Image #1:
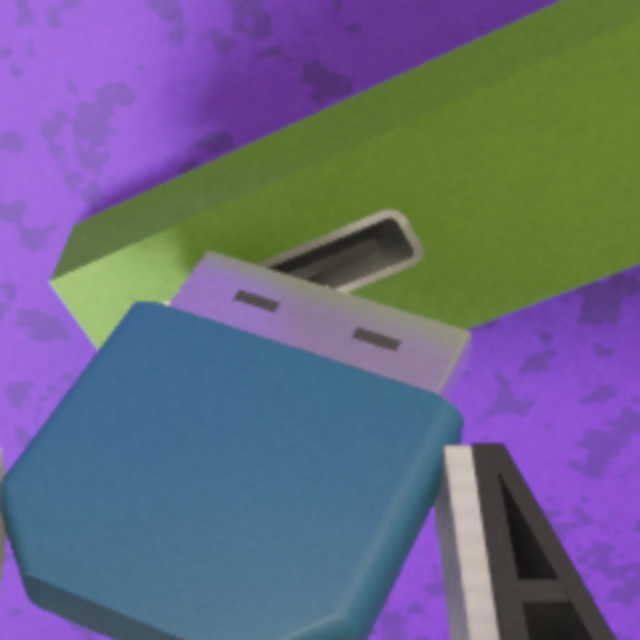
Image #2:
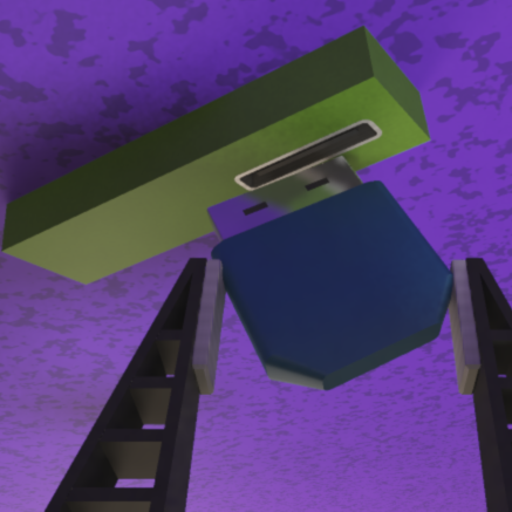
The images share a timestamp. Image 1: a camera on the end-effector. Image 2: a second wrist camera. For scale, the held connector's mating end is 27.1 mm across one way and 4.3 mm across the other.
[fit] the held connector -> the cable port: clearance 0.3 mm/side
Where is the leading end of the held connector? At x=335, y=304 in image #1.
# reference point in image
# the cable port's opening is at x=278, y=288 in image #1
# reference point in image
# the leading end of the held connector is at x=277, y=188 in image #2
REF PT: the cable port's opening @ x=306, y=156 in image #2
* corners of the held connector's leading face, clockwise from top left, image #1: x=206, y=247, x=473, y=330, x=470, y=362, x=208, y=279
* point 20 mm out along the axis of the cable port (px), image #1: x=256, y=412
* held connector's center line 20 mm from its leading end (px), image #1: x=242, y=455
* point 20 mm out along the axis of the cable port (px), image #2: x=319, y=254
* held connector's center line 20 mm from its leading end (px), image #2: x=326, y=265
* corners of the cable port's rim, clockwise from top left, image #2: x=237, y=178, x=366, y=121, x=379, y=134, x=252, y=189
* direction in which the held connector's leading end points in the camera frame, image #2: [-0.45, -0.65, 0.62]
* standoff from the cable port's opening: 4.9 mm
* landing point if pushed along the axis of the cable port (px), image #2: x=275, y=165
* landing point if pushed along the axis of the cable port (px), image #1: x=338, y=276
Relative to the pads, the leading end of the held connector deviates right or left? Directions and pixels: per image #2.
left
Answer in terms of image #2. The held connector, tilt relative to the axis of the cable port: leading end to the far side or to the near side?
far side
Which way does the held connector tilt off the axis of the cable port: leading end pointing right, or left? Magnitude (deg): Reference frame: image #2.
20° left
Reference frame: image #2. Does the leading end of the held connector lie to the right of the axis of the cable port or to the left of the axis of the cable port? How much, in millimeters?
5.9 mm left
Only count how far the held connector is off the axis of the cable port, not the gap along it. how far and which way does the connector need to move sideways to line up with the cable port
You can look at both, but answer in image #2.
5.9 mm right
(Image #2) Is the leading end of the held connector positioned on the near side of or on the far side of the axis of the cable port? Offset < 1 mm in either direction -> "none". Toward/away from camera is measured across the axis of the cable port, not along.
far side
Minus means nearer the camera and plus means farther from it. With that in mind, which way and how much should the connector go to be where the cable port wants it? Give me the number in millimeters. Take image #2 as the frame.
-1.8 mm
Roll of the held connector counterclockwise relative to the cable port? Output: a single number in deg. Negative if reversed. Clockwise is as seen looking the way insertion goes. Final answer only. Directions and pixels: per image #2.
-31
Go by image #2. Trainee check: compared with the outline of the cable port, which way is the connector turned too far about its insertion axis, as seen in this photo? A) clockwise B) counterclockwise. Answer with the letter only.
A
